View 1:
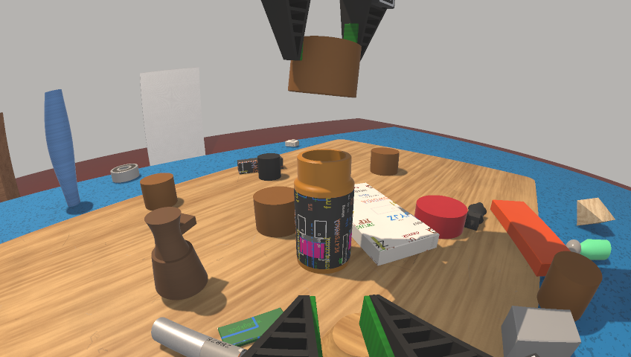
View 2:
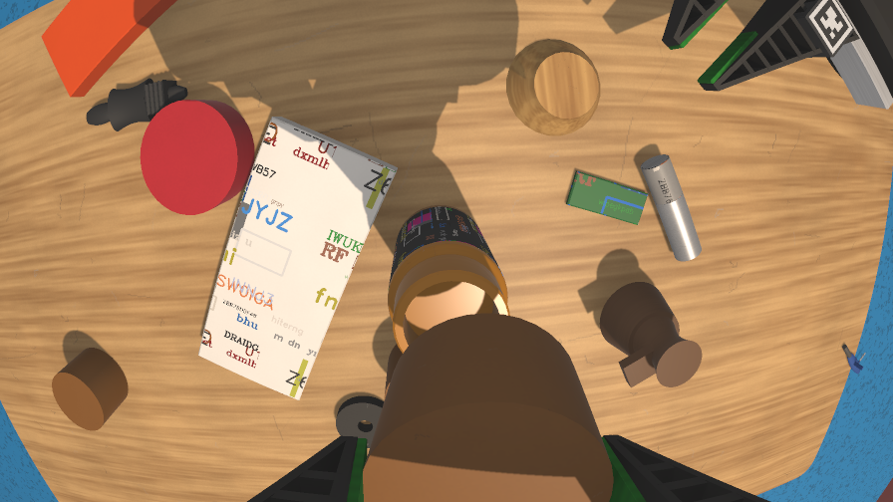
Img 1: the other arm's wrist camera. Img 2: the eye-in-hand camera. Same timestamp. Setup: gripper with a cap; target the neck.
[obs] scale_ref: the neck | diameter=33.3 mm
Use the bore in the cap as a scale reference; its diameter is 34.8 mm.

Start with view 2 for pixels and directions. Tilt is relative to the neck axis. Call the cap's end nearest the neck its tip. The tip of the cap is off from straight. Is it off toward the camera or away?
away

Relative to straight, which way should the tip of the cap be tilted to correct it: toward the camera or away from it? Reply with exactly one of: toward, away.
toward

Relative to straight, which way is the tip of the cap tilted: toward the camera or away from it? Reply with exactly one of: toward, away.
away

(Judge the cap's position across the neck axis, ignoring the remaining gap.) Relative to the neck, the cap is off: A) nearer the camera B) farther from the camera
A

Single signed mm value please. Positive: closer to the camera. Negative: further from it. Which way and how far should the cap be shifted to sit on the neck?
-1.1

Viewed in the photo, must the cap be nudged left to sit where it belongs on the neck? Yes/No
Yes

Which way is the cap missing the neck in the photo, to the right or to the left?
It's missing it to the right.

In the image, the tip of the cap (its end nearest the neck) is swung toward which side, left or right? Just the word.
right
